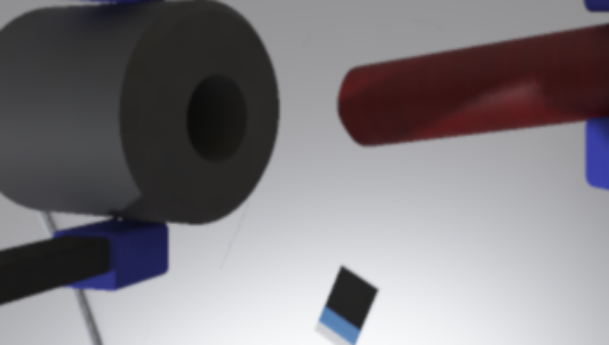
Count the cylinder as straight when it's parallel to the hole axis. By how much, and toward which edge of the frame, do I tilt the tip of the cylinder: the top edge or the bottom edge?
7° toward the top edge
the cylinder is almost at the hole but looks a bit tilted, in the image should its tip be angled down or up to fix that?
its tip should be angled up.
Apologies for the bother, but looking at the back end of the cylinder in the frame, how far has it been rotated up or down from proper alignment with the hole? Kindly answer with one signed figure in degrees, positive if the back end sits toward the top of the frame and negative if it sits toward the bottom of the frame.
+7°
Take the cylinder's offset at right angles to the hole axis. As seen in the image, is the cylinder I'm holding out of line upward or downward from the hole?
upward
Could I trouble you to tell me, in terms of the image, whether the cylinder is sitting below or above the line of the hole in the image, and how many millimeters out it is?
Above, 2.1 mm
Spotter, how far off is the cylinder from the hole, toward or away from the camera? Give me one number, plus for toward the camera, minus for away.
+1.0 mm
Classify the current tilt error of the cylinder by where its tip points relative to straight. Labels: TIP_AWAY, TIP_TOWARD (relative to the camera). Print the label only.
TIP_AWAY
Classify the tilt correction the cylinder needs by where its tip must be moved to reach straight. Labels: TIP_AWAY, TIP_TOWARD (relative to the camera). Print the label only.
TIP_TOWARD
